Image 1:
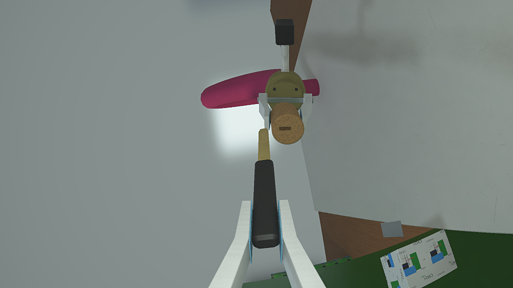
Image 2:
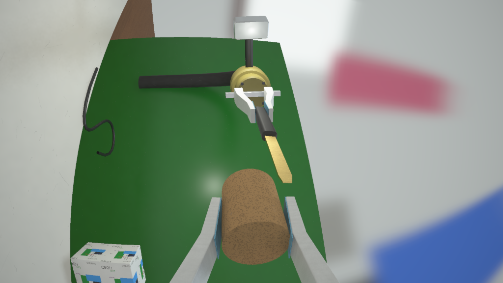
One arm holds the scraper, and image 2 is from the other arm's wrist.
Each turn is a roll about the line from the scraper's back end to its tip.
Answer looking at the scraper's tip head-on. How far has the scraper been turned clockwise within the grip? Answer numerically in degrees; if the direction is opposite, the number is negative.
+8
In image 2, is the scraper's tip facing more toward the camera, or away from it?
Toward
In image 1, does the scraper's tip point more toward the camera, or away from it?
Away
